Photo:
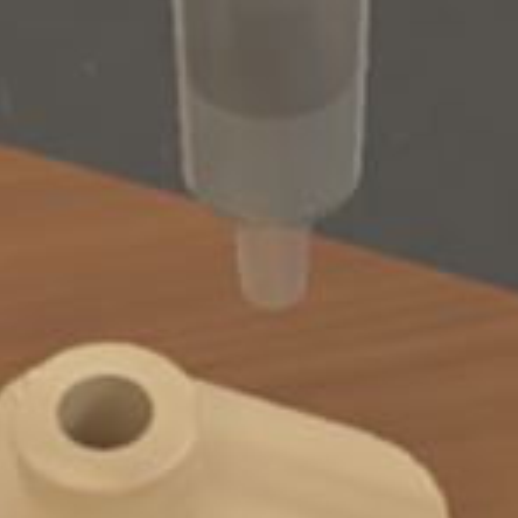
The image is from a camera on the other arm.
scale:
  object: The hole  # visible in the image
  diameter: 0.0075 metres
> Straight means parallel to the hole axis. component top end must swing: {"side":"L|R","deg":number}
{"side":"R","deg":1.9}

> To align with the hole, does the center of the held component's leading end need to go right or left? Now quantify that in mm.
13.0 mm left

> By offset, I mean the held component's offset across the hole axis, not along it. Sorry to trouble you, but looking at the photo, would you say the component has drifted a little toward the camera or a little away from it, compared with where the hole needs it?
away

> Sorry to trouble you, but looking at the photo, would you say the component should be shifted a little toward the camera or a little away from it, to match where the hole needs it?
toward
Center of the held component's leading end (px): (273, 286)
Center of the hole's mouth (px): (105, 411)
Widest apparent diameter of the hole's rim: 98 px
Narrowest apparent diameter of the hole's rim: 76 px
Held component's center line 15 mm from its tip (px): (271, 139)
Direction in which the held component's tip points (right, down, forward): [0.01, 0.64, 0.77]
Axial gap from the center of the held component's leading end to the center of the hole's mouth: 5.1 mm
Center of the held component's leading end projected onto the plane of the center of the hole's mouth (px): (271, 330)
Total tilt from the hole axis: 2.1 deg
